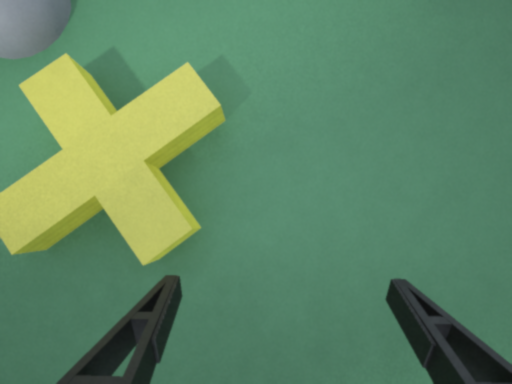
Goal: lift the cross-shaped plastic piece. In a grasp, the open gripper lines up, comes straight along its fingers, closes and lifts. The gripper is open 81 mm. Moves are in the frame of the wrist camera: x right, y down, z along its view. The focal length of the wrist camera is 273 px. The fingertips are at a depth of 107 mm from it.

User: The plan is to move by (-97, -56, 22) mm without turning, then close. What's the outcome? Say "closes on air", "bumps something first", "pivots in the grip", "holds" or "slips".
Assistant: bumps something first

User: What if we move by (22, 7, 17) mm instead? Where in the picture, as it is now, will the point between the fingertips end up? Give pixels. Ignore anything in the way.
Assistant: (329, 289)

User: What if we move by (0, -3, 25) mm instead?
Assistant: (278, 263)

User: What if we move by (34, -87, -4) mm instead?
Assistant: (374, 62)

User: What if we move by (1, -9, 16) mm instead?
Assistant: (283, 256)
